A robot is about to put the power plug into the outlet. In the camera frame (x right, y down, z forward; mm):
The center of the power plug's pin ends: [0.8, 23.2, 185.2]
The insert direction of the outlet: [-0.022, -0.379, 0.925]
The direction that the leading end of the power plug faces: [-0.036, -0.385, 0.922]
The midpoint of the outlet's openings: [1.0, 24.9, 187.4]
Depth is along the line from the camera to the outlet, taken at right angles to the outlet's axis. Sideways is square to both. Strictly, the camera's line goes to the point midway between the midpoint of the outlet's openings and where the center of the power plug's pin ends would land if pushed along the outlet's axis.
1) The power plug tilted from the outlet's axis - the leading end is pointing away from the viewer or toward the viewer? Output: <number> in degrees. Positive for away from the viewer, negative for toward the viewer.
0

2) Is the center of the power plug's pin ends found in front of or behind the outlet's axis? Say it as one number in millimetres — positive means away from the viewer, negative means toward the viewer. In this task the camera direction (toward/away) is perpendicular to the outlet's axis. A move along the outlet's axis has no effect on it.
-2.4

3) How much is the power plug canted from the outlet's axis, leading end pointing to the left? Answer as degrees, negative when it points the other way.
1
